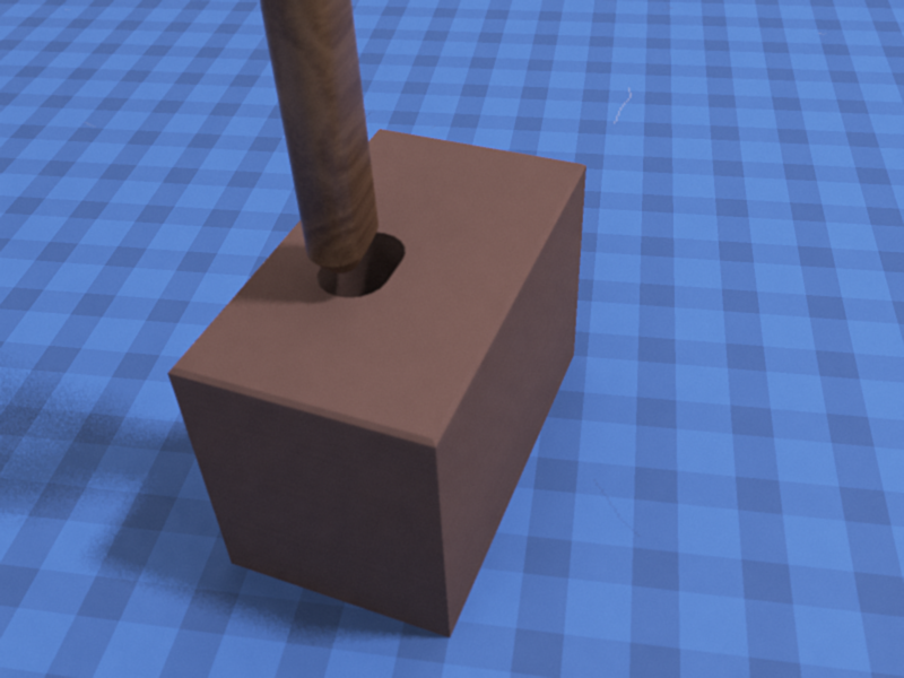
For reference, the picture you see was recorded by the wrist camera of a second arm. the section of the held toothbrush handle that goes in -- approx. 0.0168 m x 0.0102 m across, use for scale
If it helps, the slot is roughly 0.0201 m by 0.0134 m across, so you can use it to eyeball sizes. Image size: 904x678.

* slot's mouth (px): [361, 263]
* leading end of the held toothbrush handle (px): [346, 256]
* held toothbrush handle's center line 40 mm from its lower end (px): [313, 44]
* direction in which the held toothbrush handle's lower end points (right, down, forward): [0.05, 0.74, 0.67]
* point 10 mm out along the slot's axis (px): [356, 218]
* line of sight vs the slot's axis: 52.7 degrees
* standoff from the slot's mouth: 4 mm
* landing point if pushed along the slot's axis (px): [348, 274]
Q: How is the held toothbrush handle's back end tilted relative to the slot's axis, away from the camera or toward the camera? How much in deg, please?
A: away, 0.3 degrees
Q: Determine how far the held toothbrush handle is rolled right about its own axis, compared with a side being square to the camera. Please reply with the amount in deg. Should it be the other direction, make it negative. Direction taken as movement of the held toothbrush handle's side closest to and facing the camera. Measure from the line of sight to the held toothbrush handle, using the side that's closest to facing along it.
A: -27.2
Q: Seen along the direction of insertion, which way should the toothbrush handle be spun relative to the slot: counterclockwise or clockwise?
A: It should be spun clockwise.
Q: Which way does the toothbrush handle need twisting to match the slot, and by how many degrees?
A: Clockwise, 4.5°
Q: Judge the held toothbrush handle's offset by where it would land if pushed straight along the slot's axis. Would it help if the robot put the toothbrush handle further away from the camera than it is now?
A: Yes
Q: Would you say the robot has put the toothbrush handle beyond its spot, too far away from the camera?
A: No
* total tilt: 0.5 degrees
